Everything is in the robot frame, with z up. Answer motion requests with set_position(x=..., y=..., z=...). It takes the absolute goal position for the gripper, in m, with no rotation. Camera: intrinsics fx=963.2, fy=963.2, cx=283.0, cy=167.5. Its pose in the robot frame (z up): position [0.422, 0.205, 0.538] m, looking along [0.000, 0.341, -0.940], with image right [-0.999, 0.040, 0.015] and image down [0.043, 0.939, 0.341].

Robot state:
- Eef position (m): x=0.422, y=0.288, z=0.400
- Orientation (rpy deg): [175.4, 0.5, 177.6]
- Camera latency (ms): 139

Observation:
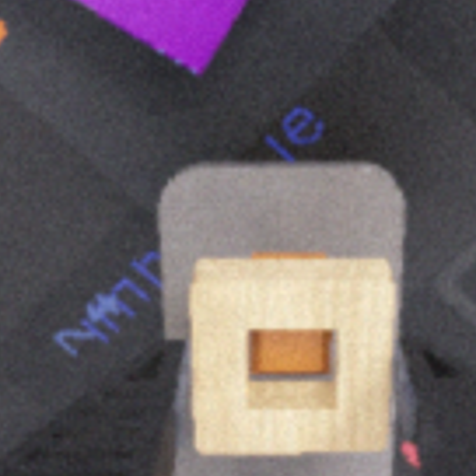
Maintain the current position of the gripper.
set_position(x=0.422, y=0.288, z=0.400)
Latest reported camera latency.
139 ms
